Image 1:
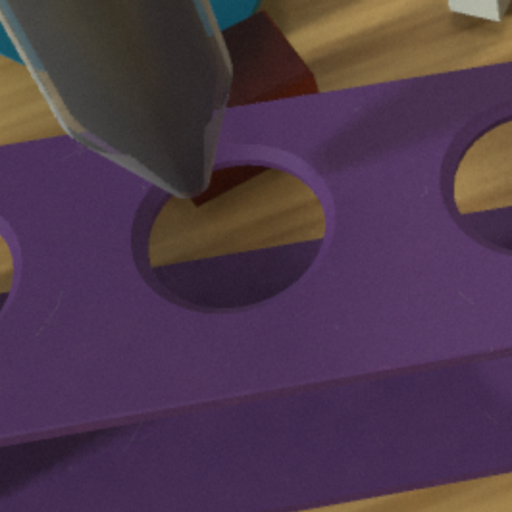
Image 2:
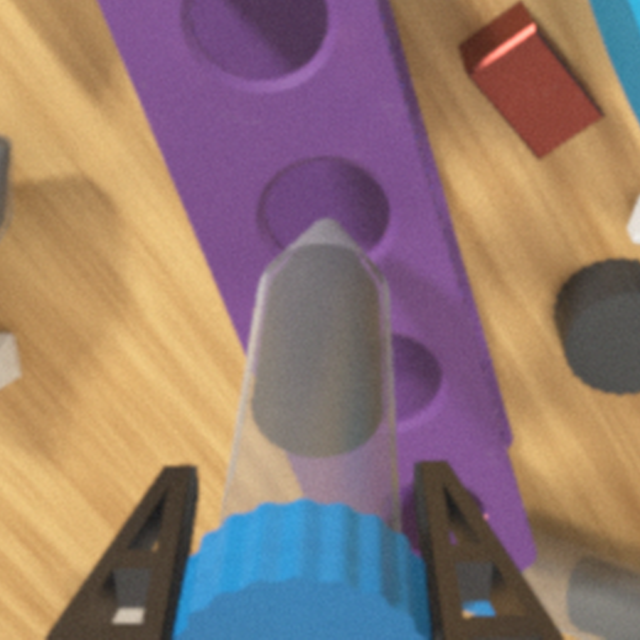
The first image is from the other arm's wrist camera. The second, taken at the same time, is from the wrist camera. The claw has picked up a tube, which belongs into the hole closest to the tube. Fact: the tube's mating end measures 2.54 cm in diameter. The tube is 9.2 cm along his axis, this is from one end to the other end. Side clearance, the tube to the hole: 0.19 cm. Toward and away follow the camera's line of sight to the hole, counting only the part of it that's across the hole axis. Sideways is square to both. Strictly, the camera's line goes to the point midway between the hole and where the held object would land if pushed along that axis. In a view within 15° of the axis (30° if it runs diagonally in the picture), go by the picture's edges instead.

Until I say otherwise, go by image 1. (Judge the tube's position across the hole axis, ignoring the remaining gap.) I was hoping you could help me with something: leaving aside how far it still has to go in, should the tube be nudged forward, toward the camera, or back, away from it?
forward
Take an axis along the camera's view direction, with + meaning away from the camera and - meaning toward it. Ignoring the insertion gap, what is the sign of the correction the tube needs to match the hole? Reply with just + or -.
-
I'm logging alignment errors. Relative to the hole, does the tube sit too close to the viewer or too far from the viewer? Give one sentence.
It sits too far from the viewer.
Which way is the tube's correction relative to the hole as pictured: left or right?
Right
